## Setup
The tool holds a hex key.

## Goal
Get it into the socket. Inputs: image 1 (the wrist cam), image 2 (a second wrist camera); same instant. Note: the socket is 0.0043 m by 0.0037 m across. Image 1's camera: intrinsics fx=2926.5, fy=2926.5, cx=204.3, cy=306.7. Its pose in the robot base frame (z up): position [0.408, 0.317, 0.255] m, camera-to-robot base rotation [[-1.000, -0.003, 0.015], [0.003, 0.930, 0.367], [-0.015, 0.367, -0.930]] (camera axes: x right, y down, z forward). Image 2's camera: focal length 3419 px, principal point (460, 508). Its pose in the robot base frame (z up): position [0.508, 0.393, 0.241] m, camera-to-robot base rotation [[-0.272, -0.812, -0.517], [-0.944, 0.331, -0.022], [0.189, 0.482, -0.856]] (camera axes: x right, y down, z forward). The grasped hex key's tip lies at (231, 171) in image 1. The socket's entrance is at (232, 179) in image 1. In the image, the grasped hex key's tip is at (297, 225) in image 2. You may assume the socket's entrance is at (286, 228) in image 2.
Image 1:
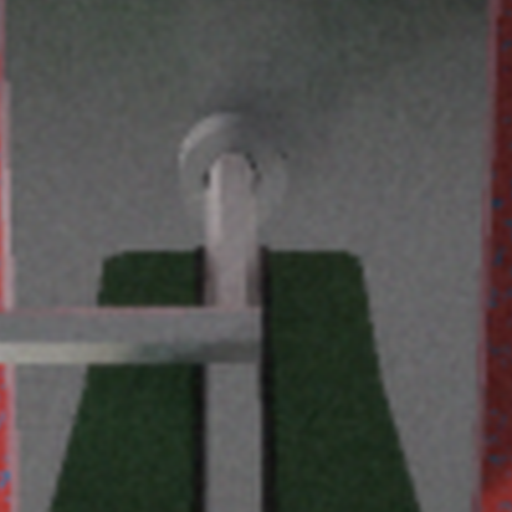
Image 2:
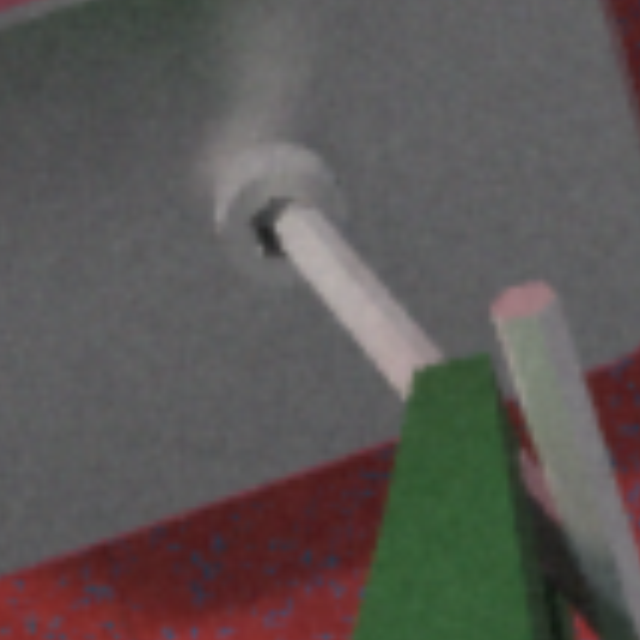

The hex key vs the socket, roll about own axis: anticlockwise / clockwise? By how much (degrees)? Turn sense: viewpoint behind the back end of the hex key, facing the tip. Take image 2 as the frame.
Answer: 1° anticlockwise
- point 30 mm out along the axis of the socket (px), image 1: (229, 320)
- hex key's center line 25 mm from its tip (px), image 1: (231, 232)
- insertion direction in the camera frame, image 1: [0.02, -0.37, 0.93]
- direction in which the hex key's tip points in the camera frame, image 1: [0.01, -0.21, 0.98]
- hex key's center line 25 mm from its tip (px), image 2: (422, 376)
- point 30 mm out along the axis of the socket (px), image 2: (360, 438)
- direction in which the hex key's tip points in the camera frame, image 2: [-0.34, -0.43, 0.84]
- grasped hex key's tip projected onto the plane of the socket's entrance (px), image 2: (296, 223)
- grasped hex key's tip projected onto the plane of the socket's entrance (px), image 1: (231, 170)
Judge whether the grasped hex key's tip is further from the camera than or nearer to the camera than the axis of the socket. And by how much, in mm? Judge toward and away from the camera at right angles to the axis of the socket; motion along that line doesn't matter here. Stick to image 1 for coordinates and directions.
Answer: 0.8 mm nearer
